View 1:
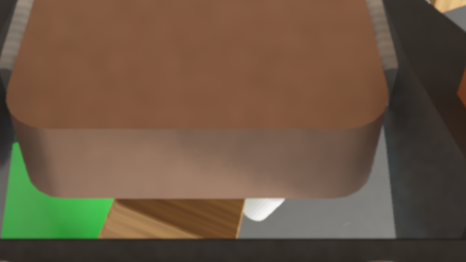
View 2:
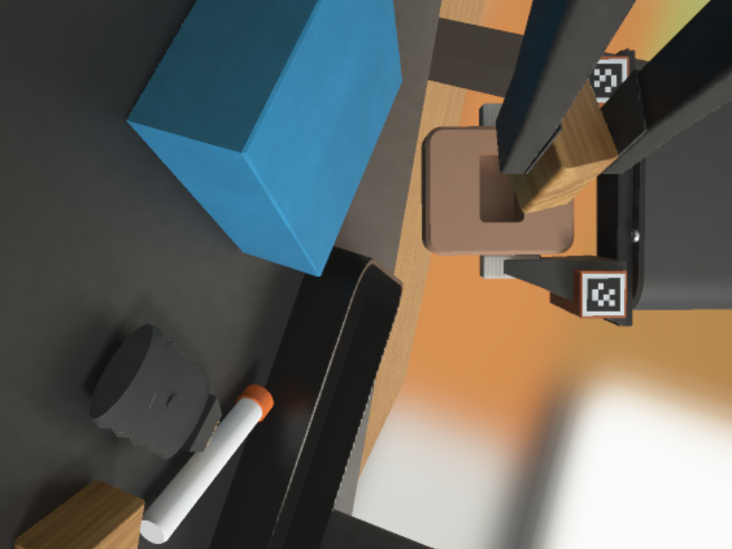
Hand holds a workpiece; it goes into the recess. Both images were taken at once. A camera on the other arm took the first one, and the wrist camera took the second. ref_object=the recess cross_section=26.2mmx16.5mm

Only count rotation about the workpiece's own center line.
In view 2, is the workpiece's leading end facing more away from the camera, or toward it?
Away
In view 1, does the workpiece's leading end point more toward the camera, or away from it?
Toward
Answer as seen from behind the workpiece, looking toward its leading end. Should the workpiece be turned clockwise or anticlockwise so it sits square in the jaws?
Clockwise
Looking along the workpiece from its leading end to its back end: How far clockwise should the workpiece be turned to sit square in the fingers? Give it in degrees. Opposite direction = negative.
-13.4
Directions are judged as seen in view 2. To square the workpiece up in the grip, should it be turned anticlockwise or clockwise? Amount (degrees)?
13.4° clockwise
